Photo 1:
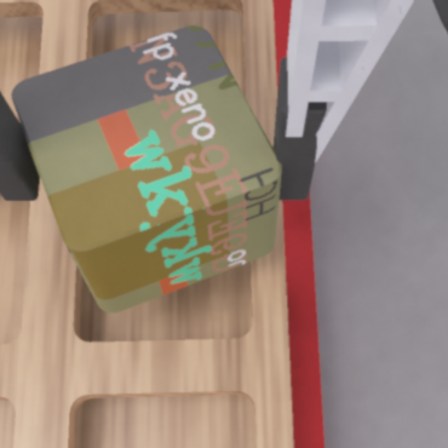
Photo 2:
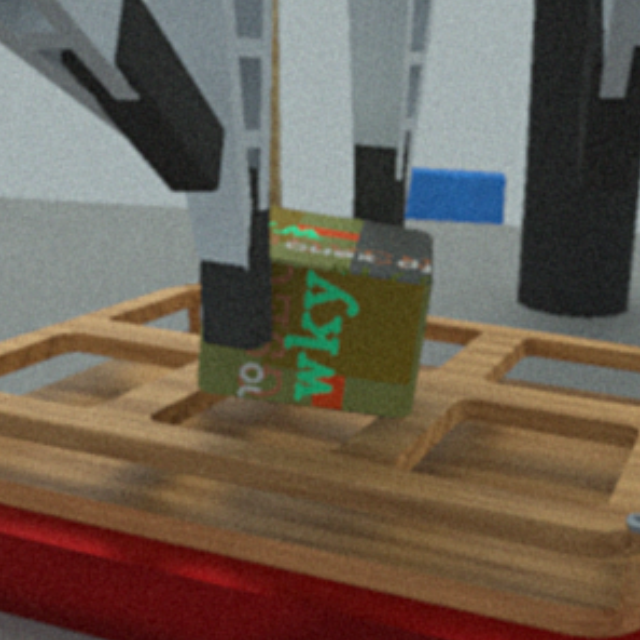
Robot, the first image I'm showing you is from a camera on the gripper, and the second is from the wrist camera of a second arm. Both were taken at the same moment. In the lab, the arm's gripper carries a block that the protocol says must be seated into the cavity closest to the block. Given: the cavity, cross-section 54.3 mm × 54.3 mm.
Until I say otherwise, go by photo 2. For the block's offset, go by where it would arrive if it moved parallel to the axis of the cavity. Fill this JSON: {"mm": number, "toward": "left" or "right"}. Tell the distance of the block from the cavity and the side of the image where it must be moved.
{"mm": 8.2, "toward": "left"}
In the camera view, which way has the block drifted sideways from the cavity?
To the right
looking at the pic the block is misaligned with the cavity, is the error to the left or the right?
to the right
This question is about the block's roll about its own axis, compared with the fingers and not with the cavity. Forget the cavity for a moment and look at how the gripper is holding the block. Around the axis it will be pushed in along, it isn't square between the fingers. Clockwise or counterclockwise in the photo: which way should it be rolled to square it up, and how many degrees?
clockwise, 24 degrees
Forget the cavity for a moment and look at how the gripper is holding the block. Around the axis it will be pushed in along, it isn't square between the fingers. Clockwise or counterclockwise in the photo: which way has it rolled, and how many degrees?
counterclockwise, 24 degrees
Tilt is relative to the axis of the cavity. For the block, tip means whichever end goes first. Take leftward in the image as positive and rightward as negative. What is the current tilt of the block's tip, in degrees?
6°
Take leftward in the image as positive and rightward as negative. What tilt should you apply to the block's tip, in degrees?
-6°
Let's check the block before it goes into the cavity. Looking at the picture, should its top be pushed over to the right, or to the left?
Left
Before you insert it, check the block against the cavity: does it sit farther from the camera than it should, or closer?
Closer
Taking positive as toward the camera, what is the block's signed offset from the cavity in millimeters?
+5.4 mm
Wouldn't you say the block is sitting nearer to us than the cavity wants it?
Yes
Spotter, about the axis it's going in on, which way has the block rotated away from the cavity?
Counterclockwise
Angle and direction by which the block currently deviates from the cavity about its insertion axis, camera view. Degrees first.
22° counterclockwise
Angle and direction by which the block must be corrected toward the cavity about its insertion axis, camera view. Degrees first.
22° clockwise
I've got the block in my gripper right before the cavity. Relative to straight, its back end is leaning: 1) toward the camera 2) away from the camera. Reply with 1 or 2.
1
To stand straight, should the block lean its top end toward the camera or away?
away
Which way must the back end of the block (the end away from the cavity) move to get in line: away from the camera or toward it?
Away from the camera
